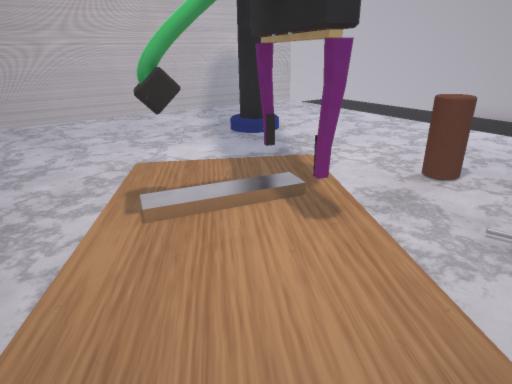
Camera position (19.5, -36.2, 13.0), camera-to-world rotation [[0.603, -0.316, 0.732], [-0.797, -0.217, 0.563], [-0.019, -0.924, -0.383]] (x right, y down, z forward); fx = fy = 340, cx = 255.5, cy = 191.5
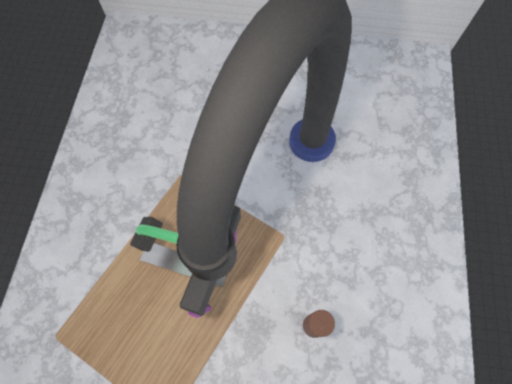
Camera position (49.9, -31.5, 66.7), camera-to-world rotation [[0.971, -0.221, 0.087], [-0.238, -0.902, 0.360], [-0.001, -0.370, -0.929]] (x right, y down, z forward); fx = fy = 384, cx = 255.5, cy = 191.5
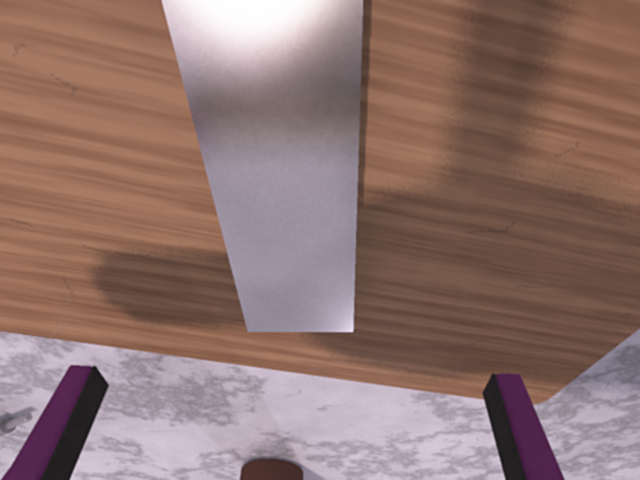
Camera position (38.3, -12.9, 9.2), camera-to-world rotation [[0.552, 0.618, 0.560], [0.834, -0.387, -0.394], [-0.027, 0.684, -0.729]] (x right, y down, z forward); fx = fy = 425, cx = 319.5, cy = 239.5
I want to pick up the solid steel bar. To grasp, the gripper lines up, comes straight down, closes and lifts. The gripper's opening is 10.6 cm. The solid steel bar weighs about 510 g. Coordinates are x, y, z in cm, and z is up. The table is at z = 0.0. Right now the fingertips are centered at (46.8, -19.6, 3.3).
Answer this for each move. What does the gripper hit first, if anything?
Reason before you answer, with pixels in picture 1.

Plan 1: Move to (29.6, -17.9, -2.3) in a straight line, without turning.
Path of the gripper's tip: (291, 158) to (137, 293)
Height above the table: 3.3 cm to -2.3 cm
After 8.7 cm, a finger hits the solid steel bar at (220, 182).
Answer: The solid steel bar
